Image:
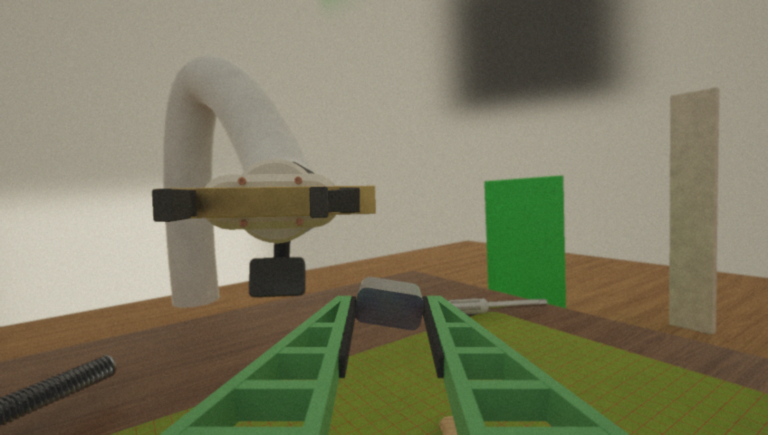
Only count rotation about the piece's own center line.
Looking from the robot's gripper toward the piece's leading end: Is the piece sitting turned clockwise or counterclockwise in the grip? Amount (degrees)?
9° clockwise

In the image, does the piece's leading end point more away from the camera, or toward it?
away
